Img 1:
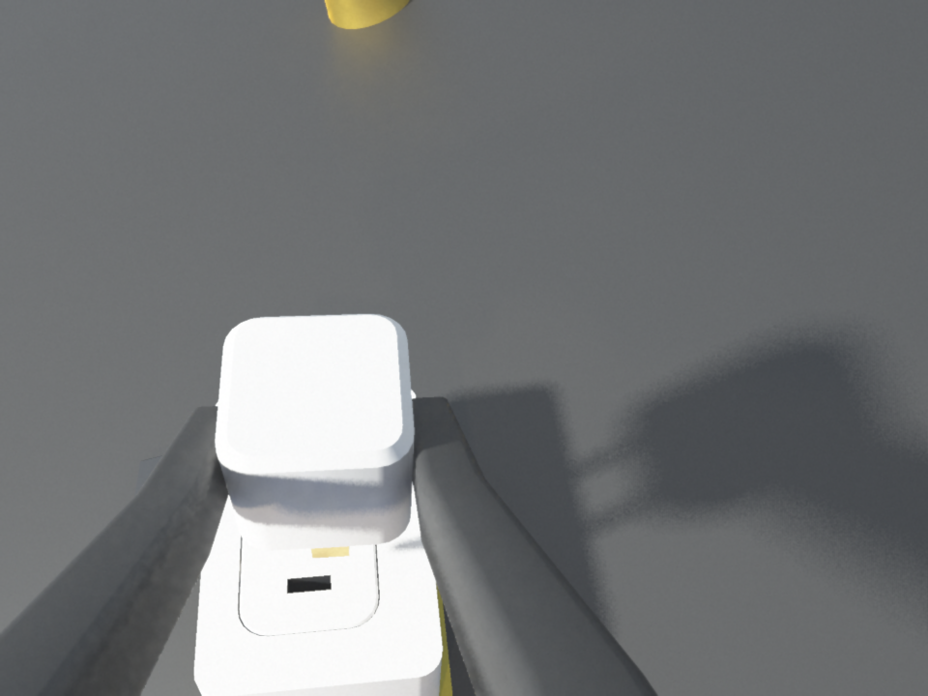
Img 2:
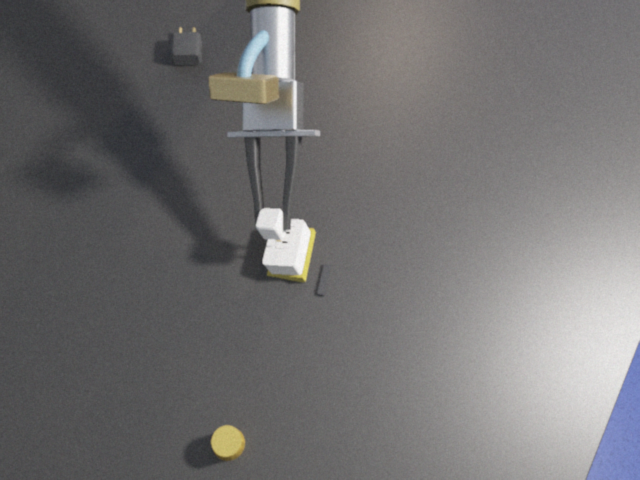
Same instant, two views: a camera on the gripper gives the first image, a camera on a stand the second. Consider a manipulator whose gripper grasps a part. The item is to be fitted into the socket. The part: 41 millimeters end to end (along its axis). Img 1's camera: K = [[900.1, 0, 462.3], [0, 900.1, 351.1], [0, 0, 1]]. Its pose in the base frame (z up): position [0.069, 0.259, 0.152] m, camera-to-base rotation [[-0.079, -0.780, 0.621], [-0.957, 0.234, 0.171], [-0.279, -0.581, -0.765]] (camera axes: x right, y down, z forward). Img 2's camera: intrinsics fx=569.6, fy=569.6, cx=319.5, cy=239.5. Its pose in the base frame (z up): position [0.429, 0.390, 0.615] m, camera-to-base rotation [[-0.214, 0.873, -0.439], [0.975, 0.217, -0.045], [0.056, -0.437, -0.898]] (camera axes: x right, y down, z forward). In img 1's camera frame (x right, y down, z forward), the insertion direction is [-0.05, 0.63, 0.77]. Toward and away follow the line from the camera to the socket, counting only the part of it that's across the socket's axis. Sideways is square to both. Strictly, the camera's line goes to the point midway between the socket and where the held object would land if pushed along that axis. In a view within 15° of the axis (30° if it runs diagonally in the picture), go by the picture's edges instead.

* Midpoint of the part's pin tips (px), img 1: [330, 520]
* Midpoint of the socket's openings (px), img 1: [308, 550]
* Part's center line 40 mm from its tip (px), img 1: [316, 385]
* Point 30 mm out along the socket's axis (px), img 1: [291, 459]
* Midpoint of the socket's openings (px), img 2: [285, 237]
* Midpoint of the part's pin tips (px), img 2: [280, 236]
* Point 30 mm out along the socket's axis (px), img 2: [277, 224]
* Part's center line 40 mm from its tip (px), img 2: [268, 218]
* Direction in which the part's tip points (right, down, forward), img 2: [0.28, 0.49, 0.83]
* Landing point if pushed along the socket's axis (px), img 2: [282, 239]
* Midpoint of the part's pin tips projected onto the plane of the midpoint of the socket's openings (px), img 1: [333, 536]
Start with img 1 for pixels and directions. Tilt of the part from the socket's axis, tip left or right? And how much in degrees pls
Left, 1 deg
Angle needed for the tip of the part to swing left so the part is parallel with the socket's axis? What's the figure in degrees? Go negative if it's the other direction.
-1
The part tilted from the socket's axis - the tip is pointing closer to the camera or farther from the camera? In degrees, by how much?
Farther, 1 deg
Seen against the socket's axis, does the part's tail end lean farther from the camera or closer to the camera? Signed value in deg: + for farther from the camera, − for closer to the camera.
-1
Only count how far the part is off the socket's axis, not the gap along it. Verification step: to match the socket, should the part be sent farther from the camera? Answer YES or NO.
NO
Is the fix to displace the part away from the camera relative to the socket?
No
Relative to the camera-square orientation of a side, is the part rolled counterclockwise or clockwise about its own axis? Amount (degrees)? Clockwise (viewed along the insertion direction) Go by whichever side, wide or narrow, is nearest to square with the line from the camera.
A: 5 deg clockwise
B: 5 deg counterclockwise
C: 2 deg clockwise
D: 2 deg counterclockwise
A
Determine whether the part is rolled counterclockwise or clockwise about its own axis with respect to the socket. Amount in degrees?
Clockwise, 1 deg
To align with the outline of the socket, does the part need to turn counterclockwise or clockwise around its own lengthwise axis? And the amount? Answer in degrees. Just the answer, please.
Counterclockwise, 1 deg
